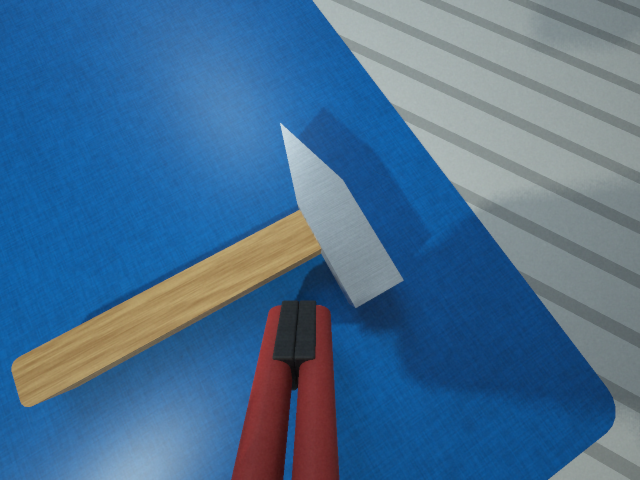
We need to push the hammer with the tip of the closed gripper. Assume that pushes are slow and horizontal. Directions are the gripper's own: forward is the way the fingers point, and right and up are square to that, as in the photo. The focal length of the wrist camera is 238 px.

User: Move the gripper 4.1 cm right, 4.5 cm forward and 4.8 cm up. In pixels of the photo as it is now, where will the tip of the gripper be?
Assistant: [376, 190]

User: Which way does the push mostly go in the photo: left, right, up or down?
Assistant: up

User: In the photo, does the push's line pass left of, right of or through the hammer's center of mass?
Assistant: Right of it

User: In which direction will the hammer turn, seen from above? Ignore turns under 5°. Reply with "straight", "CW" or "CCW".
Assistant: CCW

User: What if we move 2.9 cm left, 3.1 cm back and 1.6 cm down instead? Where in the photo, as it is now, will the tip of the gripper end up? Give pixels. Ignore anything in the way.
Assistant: [228, 404]
